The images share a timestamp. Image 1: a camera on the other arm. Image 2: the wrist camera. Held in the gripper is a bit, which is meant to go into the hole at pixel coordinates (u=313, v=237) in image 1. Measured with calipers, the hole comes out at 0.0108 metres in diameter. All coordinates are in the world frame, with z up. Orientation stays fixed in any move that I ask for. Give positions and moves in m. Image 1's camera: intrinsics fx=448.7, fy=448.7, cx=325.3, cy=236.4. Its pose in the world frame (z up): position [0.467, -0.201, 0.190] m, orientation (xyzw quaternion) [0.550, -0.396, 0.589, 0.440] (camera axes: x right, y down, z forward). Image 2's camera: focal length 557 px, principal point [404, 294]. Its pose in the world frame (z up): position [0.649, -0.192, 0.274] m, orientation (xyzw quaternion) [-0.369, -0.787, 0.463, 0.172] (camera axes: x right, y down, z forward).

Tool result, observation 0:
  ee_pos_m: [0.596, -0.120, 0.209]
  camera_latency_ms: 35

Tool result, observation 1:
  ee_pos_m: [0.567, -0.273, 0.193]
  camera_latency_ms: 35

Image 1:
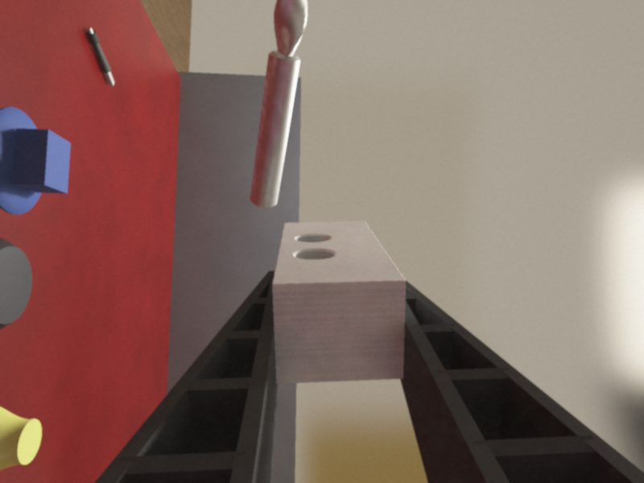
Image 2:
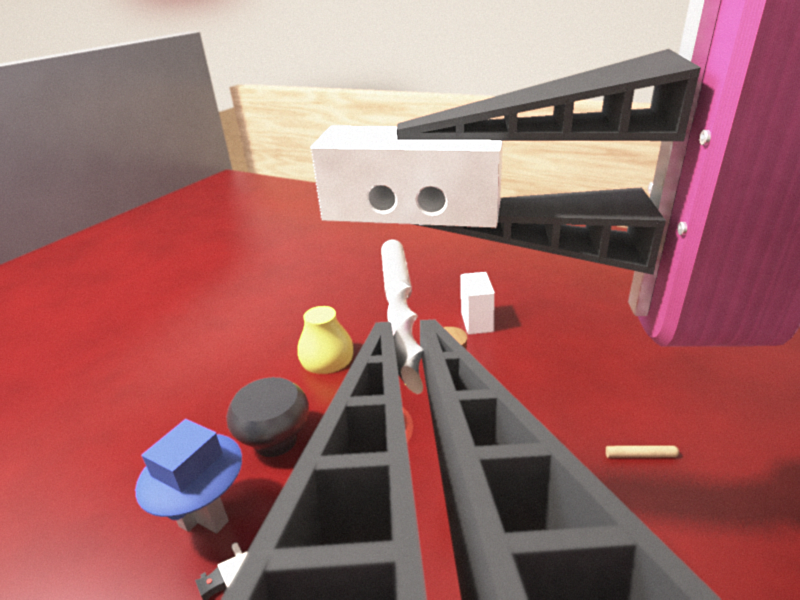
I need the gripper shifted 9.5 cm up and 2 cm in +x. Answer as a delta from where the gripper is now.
[0.020, 0.000, 0.095]
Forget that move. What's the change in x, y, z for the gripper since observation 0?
[-0.029, -0.153, -0.016]
